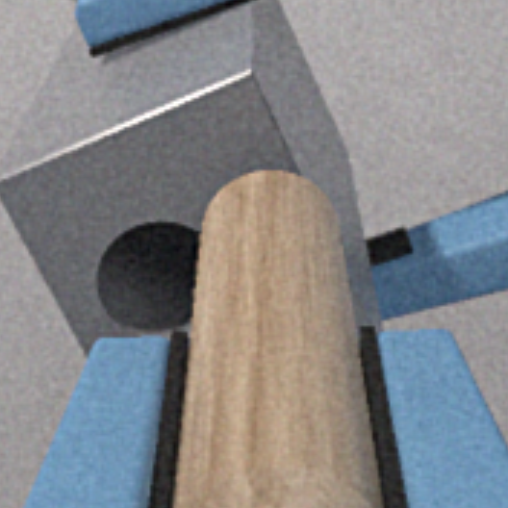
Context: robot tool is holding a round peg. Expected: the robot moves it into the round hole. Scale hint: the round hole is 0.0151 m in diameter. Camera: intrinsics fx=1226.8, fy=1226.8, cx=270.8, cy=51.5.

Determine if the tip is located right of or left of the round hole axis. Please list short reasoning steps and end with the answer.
Tip at (270, 226), round hole at (162, 282)
Gap along the axis ≈ 6.8 mm
Pushed straight in, it lands at (270, 201)
Its miss has a component of 100.8 px right
Scale that way ≈ 8.89 px/mm
Offset = 100.8 / 8.89 = 11.3 mm
Answer: right

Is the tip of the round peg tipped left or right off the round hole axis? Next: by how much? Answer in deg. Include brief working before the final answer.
Tip at (270, 226)
30 mm back along its center line: (274, 377)
If it were straight, that would be at (274, 377)
The difference has a component of 0.0 px left
At about 12.08 px/mm, that's 0.0 / 12.08 = 0.0 mm
Its tail end leans asin(0.0 / 30) = 0° that way
Answer: 0 deg

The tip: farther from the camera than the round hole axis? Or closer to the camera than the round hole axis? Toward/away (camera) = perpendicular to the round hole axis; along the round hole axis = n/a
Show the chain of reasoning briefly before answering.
Tip at (270, 226), round hole at (162, 282)
Gap along the axis ≈ 6.8 mm
Pushed straight in, it lands at (270, 201)
Its miss has a component of 88.2 px closer to the camera
Scale that way ≈ 8.14 px/mm
Offset = 88.2 / 8.14 = 10.8 mm
Answer: closer
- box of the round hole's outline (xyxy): [96, 221, 229, 341]
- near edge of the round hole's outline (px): (166, 221)
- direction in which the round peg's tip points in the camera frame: [-0.01, -0.28, 0.96]
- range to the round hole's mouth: 14.2 cm
